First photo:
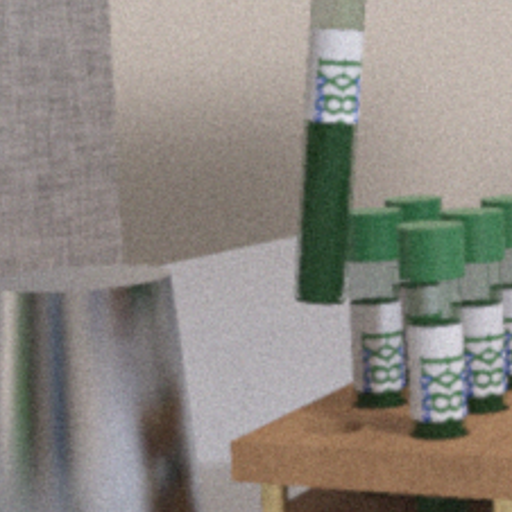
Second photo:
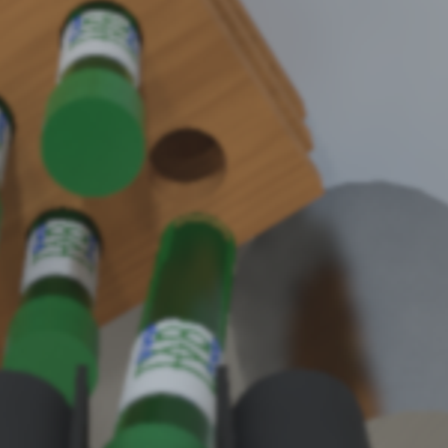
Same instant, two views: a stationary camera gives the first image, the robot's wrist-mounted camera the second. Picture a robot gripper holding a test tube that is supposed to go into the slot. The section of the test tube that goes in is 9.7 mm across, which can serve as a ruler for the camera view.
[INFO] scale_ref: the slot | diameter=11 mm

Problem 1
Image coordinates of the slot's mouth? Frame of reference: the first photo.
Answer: (333, 427)
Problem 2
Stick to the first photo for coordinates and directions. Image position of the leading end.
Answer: (319, 301)
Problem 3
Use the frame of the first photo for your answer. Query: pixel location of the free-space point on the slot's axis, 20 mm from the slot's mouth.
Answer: (328, 318)
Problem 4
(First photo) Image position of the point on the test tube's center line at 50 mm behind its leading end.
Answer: (336, 24)
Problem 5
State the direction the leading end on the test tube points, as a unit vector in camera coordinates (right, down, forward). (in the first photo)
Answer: [-0.06, 1.00, 0.04]
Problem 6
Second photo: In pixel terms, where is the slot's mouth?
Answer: (186, 166)
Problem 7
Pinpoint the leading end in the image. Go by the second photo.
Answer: (198, 246)
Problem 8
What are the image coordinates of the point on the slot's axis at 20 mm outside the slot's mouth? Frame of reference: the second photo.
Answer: (190, 227)
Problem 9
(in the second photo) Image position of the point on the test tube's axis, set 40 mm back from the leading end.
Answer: (171, 393)
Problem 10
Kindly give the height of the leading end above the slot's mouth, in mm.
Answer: 23.1 mm
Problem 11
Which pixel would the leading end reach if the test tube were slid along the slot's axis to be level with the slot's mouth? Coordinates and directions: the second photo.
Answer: (193, 174)
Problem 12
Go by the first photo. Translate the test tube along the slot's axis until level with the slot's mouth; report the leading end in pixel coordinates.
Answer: (326, 427)
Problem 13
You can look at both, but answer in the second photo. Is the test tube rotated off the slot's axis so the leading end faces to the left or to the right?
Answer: right
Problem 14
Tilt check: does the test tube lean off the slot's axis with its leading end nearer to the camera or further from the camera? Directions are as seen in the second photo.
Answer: further
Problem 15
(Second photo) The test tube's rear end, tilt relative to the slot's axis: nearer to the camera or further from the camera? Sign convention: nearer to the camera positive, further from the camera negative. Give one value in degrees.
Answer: 3.4
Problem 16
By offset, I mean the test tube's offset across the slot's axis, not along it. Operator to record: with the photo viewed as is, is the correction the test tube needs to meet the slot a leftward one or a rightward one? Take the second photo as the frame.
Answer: Leftward
